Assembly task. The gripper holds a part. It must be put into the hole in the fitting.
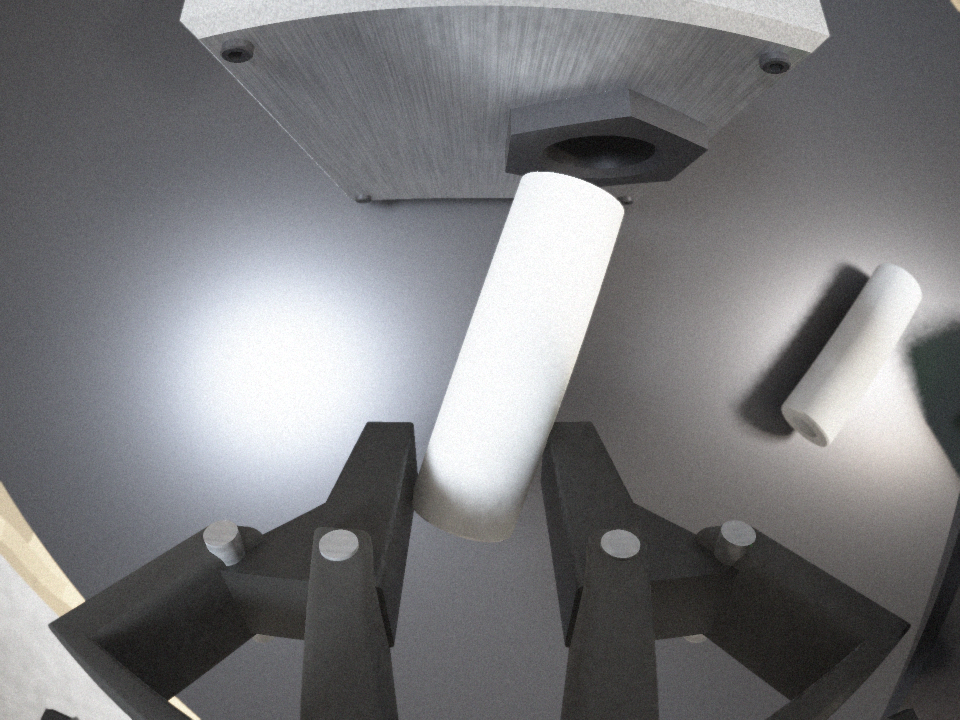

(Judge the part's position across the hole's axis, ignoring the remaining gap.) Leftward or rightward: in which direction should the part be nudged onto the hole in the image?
Rightward

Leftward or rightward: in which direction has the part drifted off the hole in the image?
Leftward

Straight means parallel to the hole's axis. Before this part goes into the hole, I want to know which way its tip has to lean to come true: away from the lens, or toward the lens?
Toward the lens

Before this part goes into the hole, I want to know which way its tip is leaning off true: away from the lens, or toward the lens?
Away from the lens

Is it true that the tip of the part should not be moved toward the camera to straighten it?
No

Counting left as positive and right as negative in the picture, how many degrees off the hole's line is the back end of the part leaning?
18°

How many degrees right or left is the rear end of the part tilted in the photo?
18° left.

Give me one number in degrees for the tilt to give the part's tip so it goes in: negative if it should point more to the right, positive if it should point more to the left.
+18°

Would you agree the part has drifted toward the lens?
No
